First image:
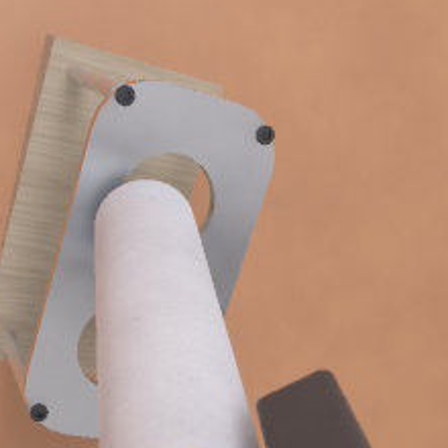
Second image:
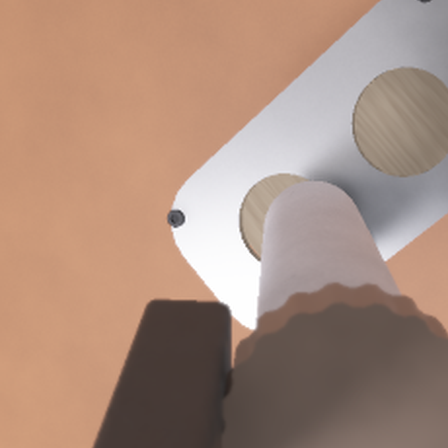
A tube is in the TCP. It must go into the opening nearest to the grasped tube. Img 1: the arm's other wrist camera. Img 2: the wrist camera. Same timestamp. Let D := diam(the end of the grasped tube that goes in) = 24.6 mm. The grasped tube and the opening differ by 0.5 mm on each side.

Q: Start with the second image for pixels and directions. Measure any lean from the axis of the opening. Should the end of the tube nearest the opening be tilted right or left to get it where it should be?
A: right

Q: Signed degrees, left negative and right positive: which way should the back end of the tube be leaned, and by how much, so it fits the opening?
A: -15°

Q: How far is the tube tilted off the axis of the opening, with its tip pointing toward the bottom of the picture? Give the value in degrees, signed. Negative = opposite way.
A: -1

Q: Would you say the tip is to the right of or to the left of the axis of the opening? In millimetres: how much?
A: right, 8.1 mm
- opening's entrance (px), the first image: (166, 204)
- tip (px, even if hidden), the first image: (144, 226)
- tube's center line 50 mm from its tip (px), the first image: (159, 324)
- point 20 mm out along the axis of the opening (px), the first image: (194, 224)
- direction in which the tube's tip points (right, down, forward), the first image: [-0.06, -0.49, 0.87]
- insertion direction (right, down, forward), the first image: [-0.29, -0.37, 0.88]
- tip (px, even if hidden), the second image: (312, 229)
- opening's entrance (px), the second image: (285, 223)
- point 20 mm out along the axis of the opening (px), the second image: (264, 236)
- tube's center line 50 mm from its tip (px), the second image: (322, 278)
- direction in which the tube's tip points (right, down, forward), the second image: [-0.01, -0.33, 0.94]
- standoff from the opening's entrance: 4.1 mm
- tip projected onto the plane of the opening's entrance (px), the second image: (316, 226)
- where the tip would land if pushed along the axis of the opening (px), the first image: (139, 222)

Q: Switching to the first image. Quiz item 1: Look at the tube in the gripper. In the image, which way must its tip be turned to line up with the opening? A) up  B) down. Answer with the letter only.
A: B

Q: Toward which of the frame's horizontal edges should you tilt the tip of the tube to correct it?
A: Toward the bottom edge

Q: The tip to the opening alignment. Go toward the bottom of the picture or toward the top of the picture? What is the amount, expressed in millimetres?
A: up, 4.0 mm

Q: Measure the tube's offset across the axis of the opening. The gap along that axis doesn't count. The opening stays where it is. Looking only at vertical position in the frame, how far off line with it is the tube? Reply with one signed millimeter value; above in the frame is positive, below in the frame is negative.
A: -4.0 mm
